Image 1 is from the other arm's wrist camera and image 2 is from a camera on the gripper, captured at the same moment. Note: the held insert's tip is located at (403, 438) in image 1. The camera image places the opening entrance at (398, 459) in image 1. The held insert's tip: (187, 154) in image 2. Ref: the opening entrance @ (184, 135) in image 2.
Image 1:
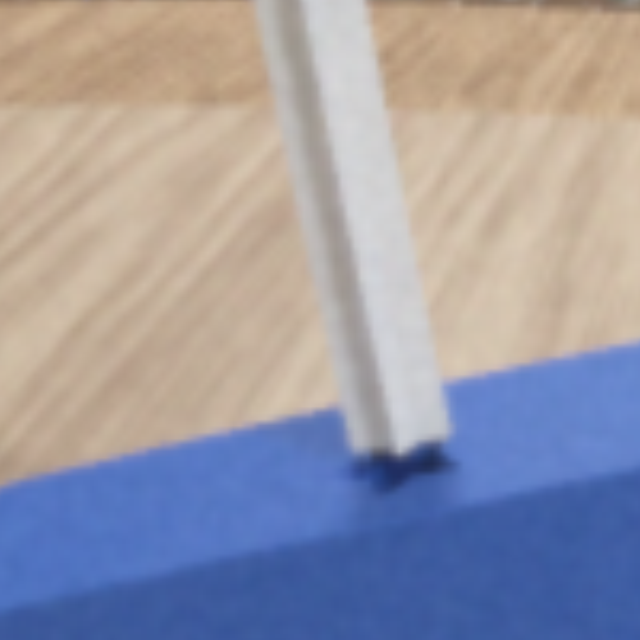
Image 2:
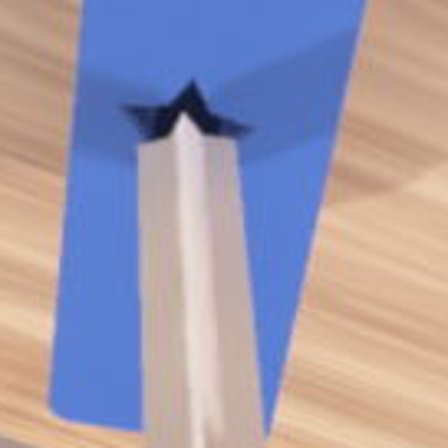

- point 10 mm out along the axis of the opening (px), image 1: (381, 389)
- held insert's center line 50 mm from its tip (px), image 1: (320, 43)
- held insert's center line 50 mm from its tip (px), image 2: (205, 439)
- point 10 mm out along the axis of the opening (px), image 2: (176, 181)
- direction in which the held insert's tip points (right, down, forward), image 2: [-0.11, -0.68, 0.73]
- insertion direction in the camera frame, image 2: [0.03, -0.66, 0.75]
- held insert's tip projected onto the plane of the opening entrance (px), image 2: (189, 143)
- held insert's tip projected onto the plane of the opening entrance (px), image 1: (407, 454)
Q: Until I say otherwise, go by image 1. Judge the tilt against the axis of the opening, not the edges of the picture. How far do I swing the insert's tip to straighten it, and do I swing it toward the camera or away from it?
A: 8°, away from the camera
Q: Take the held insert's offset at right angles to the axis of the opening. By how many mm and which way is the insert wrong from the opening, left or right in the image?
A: 1 mm right
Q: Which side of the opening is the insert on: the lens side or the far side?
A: the far side
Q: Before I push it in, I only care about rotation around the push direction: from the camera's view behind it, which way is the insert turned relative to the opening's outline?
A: Counterclockwise
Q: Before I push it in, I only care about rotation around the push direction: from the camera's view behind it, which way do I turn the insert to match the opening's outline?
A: Clockwise
